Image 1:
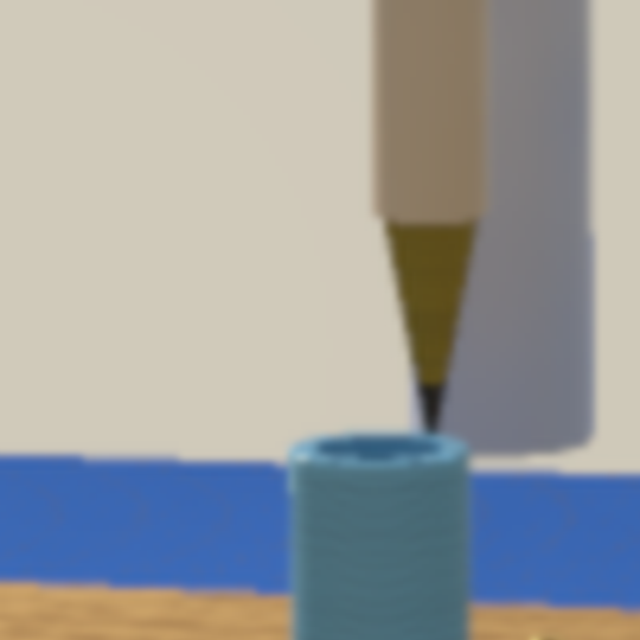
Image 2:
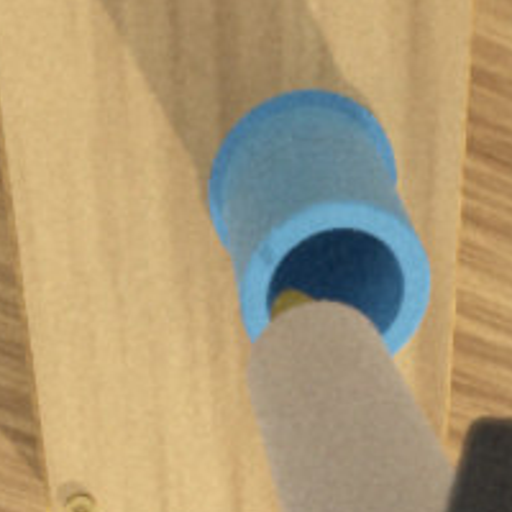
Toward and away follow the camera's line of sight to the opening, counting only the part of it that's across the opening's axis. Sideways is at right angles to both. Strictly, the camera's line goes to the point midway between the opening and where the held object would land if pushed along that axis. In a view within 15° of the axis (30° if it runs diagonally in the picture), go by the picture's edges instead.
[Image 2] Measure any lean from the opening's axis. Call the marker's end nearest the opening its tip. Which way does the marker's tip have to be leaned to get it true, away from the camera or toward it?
Toward
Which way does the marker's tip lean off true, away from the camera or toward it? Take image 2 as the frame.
Away
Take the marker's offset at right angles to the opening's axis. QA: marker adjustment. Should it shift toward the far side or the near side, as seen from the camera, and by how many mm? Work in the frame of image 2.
Far side, 3.8 mm
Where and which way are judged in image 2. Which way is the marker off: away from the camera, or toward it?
toward
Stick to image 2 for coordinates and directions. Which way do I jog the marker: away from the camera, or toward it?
away
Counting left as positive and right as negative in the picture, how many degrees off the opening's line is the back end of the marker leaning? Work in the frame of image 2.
-3°
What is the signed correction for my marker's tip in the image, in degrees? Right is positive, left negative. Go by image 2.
3°
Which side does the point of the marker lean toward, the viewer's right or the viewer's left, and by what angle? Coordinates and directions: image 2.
The viewer's left, 3°
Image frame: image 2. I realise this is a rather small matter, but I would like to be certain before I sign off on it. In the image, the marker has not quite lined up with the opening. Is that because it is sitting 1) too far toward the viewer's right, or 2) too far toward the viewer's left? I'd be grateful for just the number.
2
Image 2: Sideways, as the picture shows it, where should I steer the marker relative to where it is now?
Further right
